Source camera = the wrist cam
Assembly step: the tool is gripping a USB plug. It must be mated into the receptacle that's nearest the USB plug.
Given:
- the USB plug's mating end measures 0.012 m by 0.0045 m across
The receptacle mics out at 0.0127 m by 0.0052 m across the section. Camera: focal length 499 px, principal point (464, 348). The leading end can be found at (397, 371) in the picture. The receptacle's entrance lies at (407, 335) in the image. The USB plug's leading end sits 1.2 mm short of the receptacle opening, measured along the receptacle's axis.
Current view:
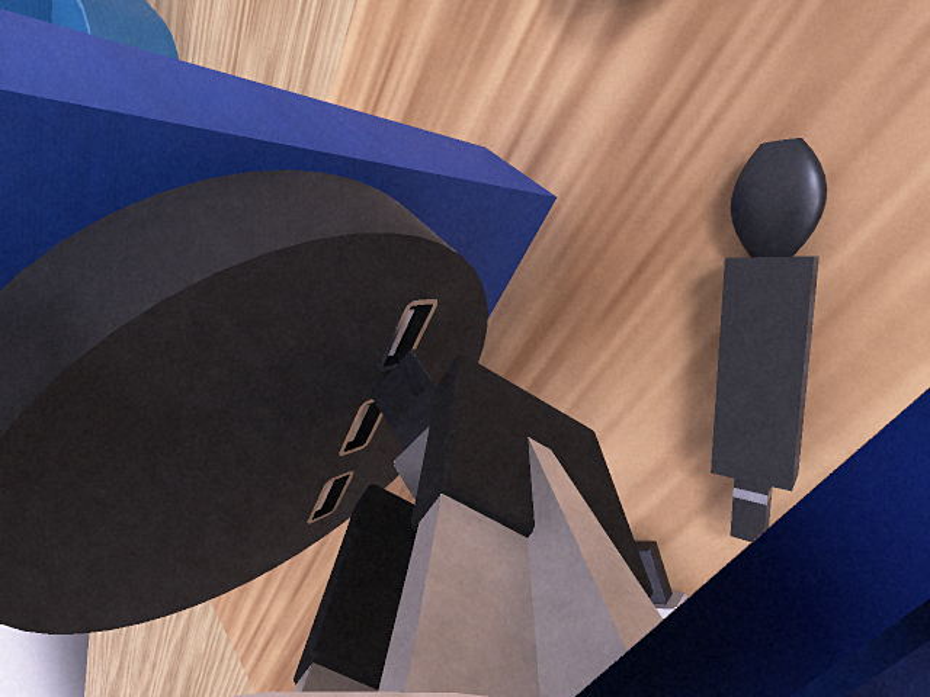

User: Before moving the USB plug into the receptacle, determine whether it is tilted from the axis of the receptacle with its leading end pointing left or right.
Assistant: right

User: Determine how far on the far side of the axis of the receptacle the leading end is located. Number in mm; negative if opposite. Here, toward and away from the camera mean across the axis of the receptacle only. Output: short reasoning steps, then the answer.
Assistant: Leading end at (397, 371), receptacle at (407, 335)
Gap along the axis ≈ 1.2 mm
Pushed straight in, it lands at (393, 366)
Its miss has a component of 13.0 px away from the camera
Scale that way ≈ 3.01 px/mm
Offset = 13.0 / 3.01 = 4.3 mm
Final answer: 4.3

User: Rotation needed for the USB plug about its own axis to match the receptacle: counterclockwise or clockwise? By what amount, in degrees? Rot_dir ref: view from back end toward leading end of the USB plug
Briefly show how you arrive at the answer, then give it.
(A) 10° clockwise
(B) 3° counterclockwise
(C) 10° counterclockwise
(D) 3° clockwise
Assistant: Across its leading end, its midline runs from (377, 393) to (418, 348)
Matched to the receptacle, that would run from (381, 392) to (414, 348)
So it's rolled about 10° clockwise
Final answer: C

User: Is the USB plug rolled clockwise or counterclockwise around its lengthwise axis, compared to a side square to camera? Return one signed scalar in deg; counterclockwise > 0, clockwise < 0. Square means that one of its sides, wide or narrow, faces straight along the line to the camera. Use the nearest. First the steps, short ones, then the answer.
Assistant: Across its leading end, its midline runs from (377, 393) to (418, 348)
Square to the camera, that would run from (367, 391) to (427, 351)
So it's rolled about 34° counterclockwise
Final answer: 34

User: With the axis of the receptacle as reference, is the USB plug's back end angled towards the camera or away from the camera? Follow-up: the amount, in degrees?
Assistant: 7° away
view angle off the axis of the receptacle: 59°
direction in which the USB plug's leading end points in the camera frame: [-0.57, -0.76, 0.33]
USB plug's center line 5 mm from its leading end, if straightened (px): (415, 391)
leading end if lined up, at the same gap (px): (412, 340)
